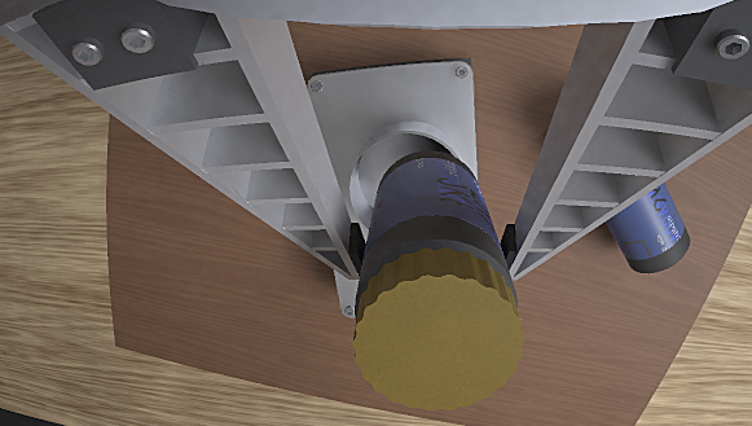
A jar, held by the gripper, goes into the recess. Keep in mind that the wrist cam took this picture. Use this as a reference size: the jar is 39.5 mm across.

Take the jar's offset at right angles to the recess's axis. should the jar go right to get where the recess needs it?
no
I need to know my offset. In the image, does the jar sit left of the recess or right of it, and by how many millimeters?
Right of it, 8.9 mm
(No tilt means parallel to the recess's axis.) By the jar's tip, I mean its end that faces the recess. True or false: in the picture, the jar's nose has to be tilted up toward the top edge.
False
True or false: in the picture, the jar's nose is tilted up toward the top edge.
True
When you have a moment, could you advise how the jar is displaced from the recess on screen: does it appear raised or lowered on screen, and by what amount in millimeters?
Raised, 1.4 mm
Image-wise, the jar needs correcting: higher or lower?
Lower
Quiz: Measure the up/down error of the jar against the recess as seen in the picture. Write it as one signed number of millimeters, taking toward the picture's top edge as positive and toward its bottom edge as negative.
+1.4 mm
